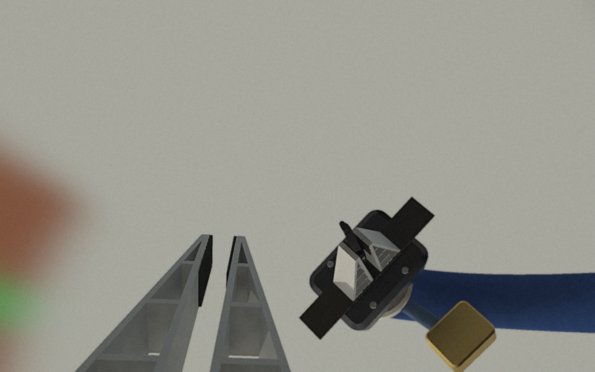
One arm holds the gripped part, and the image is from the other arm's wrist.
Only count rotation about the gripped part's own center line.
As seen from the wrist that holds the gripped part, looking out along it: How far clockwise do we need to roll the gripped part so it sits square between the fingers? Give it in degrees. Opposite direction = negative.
23
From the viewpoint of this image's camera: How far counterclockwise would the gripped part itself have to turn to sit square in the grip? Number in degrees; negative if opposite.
23
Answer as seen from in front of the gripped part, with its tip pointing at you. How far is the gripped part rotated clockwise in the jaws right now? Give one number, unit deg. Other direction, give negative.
23
